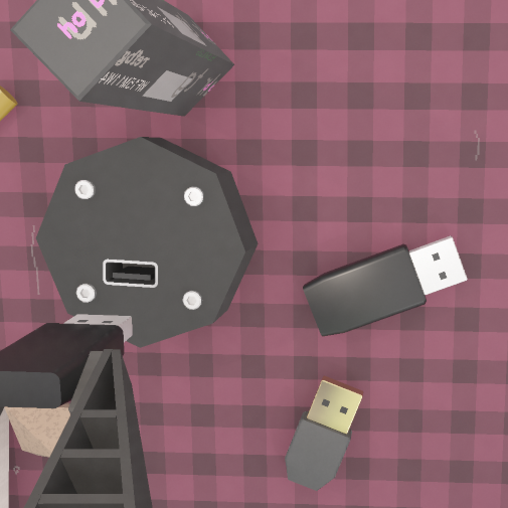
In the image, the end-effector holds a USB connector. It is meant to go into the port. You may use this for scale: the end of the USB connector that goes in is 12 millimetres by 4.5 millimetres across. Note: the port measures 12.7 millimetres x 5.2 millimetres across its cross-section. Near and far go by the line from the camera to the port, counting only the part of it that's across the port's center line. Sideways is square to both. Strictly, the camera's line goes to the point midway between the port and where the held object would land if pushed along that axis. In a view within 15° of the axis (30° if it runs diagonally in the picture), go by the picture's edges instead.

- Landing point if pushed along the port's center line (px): [147, 299]
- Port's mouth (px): [130, 273]
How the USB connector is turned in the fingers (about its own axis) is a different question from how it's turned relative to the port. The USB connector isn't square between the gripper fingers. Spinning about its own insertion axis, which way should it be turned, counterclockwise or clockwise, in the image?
counterclockwise
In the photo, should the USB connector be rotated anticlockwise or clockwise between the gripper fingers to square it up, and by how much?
It should be rotated 2° anticlockwise between the fingers.
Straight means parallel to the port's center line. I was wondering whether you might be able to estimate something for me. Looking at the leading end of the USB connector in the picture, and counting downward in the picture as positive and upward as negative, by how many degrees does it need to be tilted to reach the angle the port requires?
+3°
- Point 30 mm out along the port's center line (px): [81, 295]
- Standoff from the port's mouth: 28 mm
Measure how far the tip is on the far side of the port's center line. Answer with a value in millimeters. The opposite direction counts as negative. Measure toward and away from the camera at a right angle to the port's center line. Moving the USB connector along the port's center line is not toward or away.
0
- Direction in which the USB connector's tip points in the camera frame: [0.02, -0.23, 0.97]
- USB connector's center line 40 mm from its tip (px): [20, 386]
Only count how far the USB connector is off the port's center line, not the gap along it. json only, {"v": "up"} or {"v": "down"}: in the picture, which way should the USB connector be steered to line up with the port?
{"v": "up"}
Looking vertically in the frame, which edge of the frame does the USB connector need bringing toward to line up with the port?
The top edge
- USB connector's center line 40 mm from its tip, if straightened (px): [13, 378]
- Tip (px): [105, 324]
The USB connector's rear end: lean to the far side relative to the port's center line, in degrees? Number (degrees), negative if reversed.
0
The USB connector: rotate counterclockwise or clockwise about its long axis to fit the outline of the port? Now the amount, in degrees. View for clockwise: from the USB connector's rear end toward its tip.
Clockwise, 2°
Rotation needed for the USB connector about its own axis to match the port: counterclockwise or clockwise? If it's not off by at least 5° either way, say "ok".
ok
